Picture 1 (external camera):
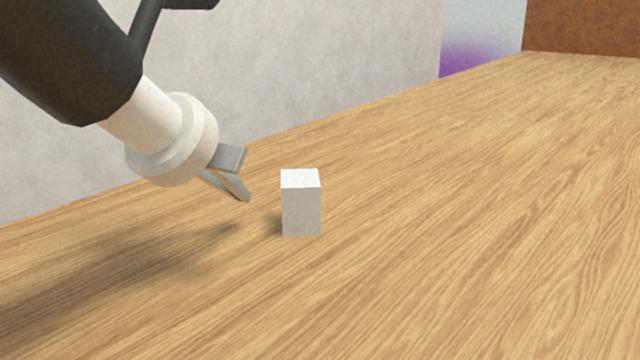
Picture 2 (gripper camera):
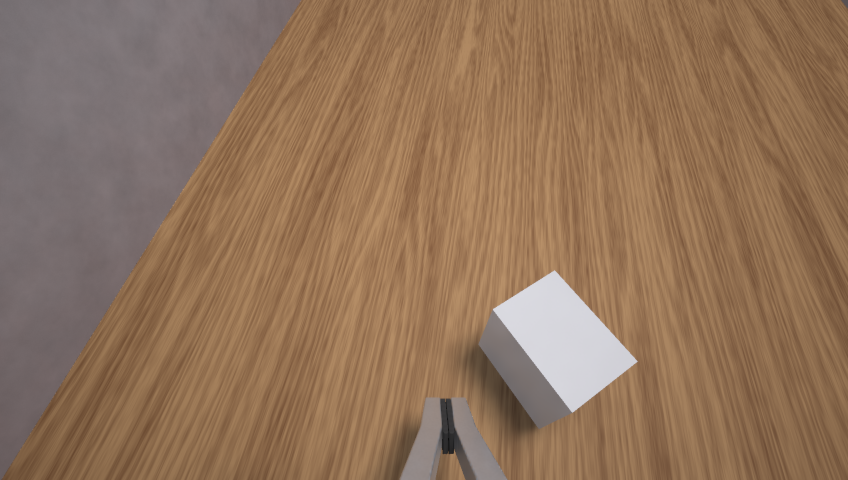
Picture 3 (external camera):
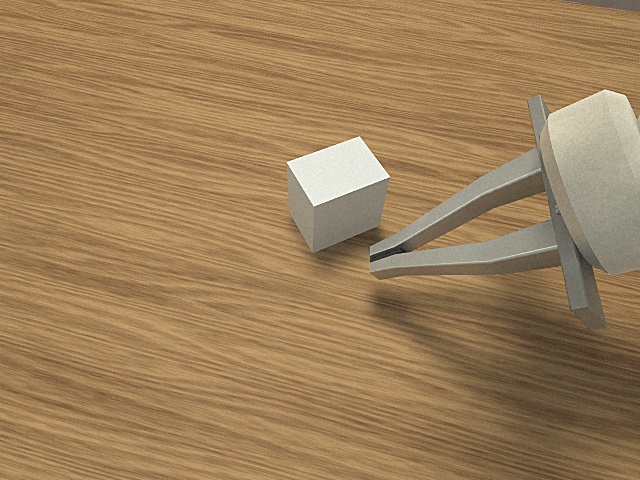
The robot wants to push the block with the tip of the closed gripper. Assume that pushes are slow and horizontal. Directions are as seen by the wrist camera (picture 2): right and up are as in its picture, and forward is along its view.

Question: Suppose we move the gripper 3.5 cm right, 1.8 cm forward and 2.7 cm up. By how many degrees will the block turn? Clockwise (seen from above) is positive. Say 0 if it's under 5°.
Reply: 19

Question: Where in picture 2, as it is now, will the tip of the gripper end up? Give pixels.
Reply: [523, 329]

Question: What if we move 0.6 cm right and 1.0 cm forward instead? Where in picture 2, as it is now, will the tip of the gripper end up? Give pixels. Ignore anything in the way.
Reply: [457, 397]

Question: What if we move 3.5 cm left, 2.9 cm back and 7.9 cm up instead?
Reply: [340, 200]

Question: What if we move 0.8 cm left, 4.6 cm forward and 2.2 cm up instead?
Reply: [424, 327]
